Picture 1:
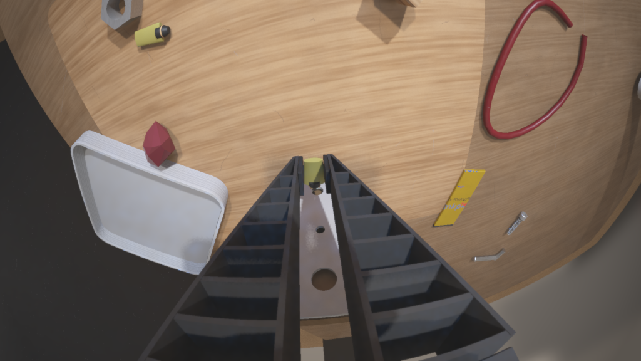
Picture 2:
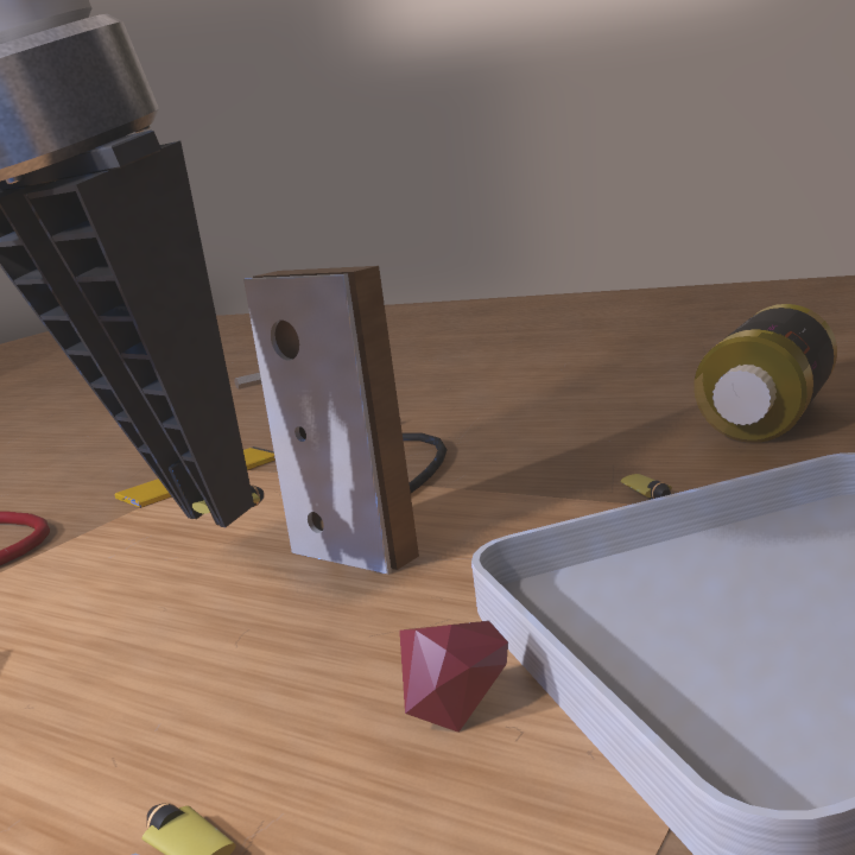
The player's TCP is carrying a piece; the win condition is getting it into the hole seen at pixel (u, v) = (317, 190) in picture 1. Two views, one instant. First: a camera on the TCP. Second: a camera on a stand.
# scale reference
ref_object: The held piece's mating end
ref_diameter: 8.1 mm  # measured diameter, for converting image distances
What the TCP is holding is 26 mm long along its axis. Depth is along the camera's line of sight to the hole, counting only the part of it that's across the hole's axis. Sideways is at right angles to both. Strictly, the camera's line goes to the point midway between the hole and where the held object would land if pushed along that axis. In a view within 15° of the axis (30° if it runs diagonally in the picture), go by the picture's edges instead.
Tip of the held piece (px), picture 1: [314, 187]
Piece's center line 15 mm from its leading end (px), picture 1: [313, 172]
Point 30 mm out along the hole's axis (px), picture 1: [313, 161]
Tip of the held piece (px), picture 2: [260, 493]
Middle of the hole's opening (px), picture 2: [315, 522]
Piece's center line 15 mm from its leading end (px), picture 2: [227, 501]
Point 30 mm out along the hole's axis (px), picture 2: [259, 551]
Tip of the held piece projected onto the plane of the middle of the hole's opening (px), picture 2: [307, 472]
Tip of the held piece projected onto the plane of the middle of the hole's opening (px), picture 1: [318, 211]
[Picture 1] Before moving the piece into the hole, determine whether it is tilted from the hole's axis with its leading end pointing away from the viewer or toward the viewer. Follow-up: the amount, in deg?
Away, 8 deg
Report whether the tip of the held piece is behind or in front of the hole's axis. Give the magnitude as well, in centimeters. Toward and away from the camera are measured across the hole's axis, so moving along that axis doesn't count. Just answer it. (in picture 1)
In front, 2.11 cm
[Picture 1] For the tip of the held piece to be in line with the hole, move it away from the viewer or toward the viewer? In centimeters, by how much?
Away, 2.11 cm
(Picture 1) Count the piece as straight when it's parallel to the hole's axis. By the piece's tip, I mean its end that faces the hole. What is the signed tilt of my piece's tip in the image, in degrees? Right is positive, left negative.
-3°
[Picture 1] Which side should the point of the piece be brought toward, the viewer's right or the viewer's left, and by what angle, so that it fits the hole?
The viewer's right, 3°
